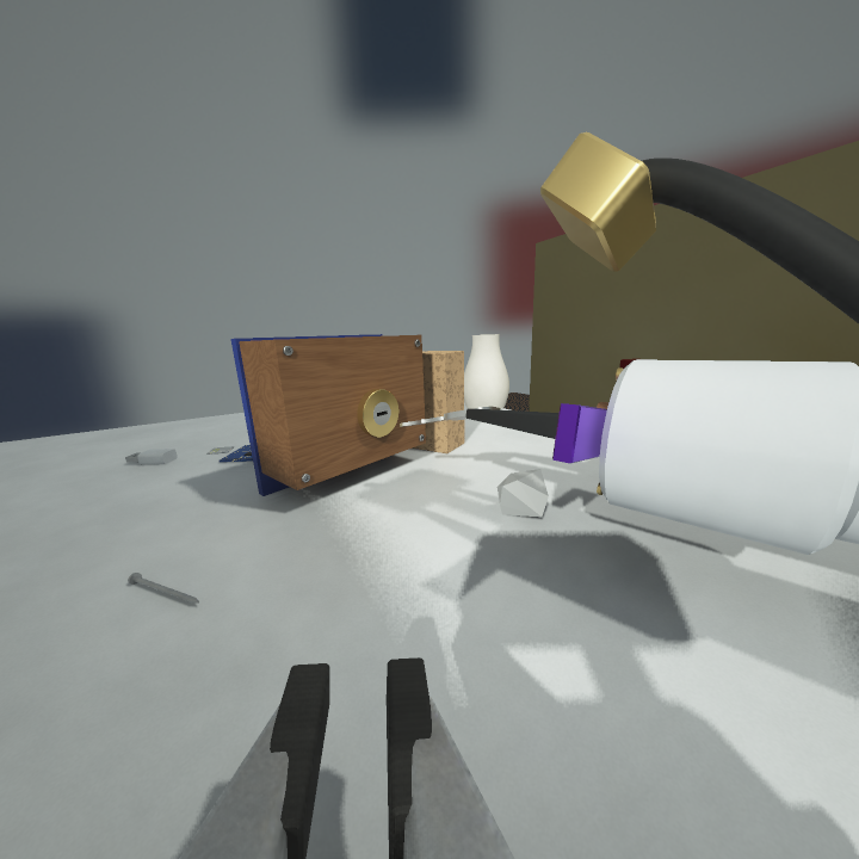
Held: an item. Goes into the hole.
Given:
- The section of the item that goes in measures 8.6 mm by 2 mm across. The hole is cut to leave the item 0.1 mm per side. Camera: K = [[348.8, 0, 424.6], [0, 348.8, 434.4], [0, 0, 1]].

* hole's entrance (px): [382, 413]
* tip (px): [401, 425]
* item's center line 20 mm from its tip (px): [430, 420]
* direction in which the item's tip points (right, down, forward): [-0.89, 0.12, 0.44]
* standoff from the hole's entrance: 17 mm
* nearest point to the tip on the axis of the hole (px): [400, 416]
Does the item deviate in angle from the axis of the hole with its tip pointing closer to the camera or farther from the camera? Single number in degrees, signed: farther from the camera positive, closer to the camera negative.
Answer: -13
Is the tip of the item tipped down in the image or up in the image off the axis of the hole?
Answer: down
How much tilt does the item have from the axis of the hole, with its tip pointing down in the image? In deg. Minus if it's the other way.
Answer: 17
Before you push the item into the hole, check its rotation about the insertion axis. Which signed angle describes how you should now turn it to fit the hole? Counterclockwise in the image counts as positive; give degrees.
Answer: +12°
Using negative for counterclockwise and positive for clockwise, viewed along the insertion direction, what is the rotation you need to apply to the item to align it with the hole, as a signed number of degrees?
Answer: -12°
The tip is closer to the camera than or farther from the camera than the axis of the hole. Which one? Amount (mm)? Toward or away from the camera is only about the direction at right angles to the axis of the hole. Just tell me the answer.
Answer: 1 mm farther
